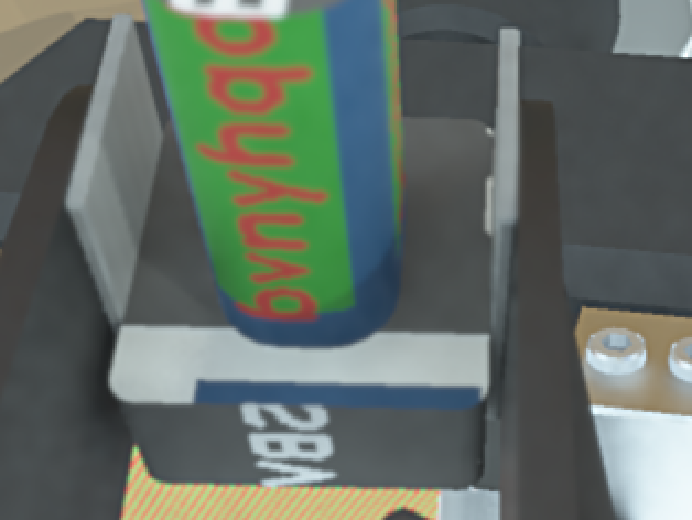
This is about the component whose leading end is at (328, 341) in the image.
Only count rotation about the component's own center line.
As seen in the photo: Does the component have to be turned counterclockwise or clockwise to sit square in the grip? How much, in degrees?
0°

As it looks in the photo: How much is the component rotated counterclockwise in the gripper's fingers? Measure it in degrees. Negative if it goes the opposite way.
0

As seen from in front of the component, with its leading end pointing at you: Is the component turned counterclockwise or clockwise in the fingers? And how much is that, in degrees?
0°
